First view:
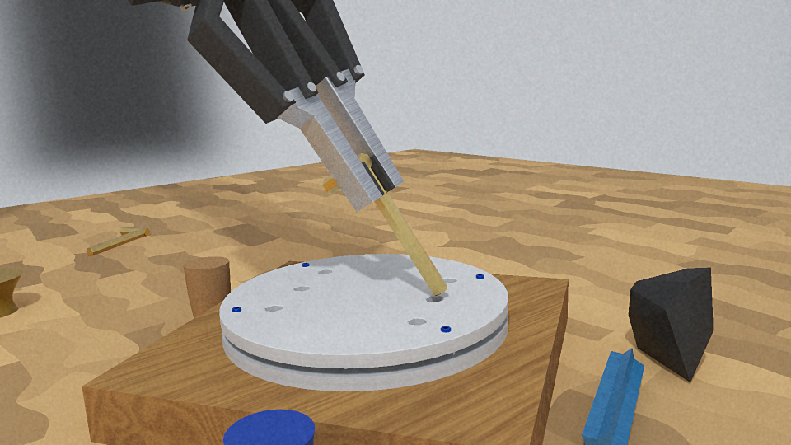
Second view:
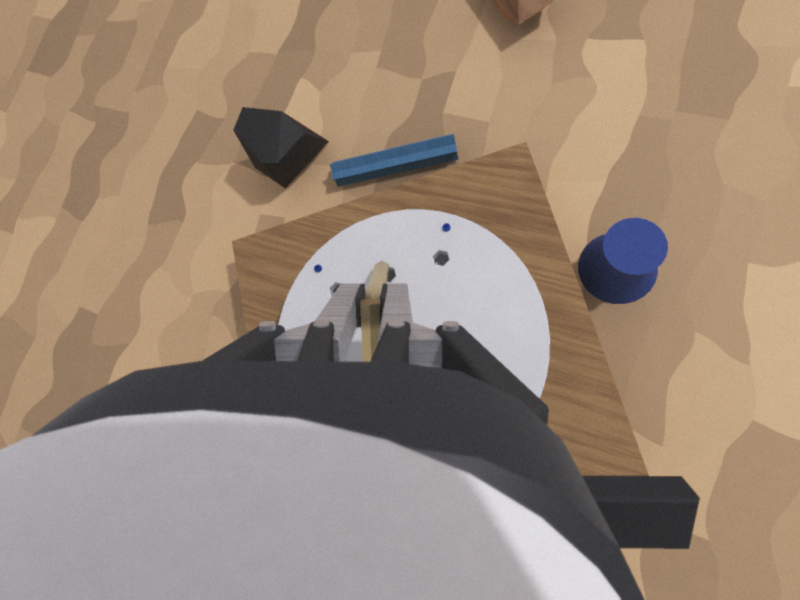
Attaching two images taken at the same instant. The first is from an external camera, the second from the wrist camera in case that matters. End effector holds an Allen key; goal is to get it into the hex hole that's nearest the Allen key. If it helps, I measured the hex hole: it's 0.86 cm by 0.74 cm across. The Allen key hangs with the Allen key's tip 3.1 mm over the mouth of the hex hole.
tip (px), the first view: (441, 291)
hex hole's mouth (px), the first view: (434, 298)
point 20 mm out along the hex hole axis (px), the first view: (433, 256)
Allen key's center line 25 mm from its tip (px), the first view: (412, 246)
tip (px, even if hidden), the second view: (382, 267)
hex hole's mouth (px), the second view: (387, 274)
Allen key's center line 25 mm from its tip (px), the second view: (378, 280)
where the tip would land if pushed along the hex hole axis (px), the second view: (383, 269)
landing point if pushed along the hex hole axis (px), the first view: (441, 298)
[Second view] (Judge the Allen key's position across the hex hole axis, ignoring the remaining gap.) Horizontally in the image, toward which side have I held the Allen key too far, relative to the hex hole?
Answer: The left.
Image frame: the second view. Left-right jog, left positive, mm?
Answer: -2 mm
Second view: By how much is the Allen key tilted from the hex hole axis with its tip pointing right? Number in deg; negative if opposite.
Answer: -9
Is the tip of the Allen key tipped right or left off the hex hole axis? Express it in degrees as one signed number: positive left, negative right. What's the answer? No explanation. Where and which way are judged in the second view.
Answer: 9
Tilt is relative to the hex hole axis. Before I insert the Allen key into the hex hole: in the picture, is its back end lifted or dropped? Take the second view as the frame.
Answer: Dropped
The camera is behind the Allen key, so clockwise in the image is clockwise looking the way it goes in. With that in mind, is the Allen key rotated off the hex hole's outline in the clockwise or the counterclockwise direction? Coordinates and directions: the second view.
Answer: It's rotated off in the clockwise direction.
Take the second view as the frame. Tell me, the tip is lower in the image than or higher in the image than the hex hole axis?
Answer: higher
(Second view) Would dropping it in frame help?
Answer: Yes
